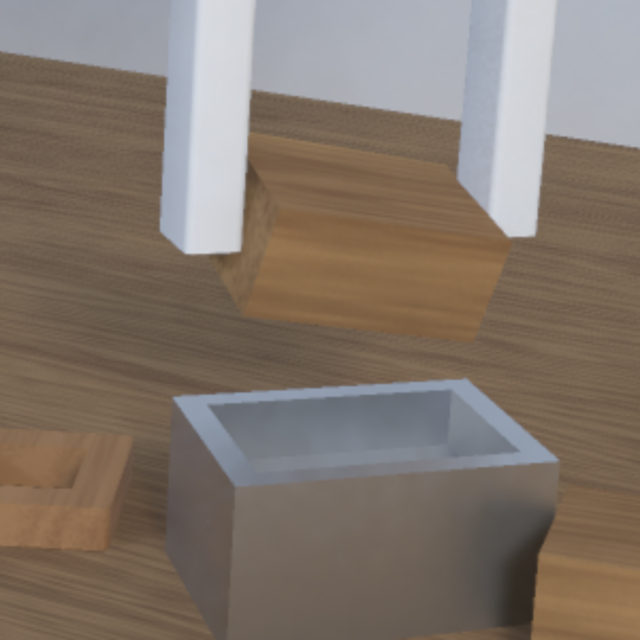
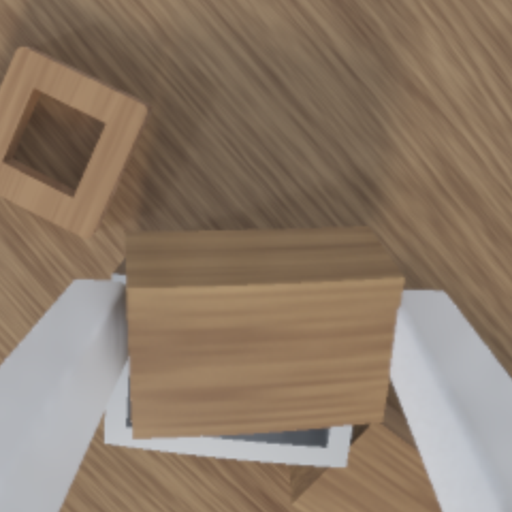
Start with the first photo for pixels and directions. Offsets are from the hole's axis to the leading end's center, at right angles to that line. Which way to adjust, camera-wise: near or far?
Near.

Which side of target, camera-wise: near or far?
Far.

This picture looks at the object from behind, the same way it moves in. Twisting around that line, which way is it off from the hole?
Counterclockwise.

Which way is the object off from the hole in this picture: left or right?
left

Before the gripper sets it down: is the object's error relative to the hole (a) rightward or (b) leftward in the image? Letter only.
b

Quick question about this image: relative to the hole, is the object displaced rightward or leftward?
It's displaced leftward.

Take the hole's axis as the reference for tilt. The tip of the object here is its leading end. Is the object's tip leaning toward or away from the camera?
It's leaning away from the camera.

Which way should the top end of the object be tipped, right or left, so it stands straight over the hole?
It should be tipped left.

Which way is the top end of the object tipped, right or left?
It's tipped right.

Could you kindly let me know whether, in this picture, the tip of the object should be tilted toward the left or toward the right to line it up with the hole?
The tip should be tilted toward the right.
